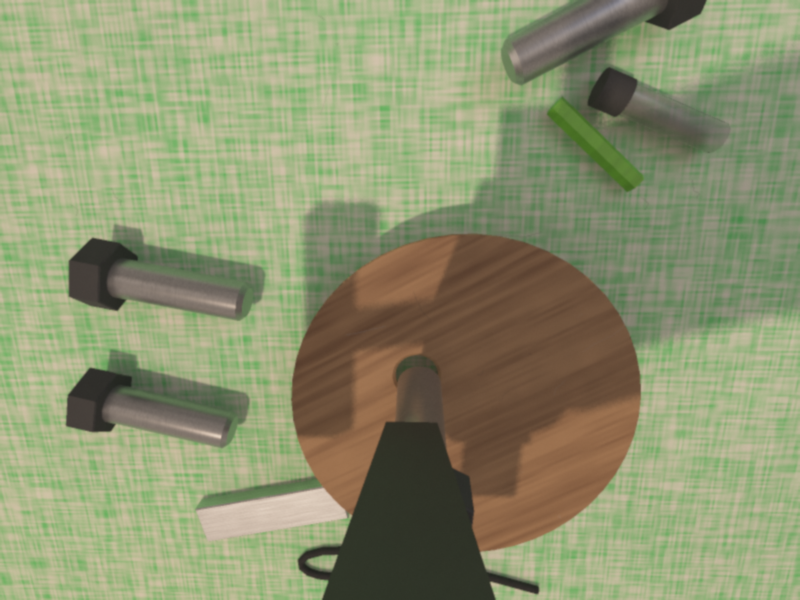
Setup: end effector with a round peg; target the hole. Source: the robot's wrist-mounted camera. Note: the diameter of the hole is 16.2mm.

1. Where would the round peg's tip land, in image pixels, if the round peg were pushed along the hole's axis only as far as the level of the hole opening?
x=419, y=378
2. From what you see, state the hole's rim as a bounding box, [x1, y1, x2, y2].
[395, 356, 438, 395]
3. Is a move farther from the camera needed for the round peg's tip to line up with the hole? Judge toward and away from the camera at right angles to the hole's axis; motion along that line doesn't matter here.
no
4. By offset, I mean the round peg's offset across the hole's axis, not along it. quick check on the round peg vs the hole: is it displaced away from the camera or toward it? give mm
away from the camera, 0.9 mm
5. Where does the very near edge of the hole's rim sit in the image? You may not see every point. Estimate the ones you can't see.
x=416, y=356
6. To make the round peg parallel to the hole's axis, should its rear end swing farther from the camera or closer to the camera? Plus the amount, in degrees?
closer, 10°
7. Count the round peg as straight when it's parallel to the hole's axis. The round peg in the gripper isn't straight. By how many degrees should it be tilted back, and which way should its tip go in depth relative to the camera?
10°, tip away from the camera
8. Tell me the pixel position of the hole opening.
x=416, y=376
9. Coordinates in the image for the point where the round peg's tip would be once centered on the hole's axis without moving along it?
x=416, y=379
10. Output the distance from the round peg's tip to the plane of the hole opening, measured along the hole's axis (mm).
3.2 mm
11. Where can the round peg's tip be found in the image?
x=419, y=381
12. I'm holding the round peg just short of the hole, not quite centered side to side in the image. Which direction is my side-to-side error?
Rightward.
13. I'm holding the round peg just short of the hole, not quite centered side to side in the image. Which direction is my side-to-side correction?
Leftward.
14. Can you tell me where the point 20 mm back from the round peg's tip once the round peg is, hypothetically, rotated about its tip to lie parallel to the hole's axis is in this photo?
x=419, y=407
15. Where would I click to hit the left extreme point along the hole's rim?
x=395, y=376
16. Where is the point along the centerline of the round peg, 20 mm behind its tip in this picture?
x=419, y=416
